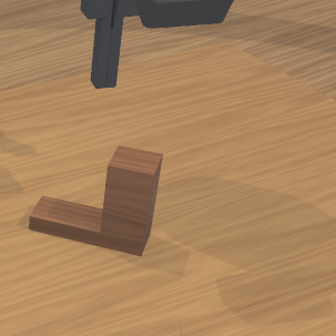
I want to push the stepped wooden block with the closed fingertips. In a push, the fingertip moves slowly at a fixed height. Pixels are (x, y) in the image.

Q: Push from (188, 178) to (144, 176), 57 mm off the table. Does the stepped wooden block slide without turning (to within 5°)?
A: No
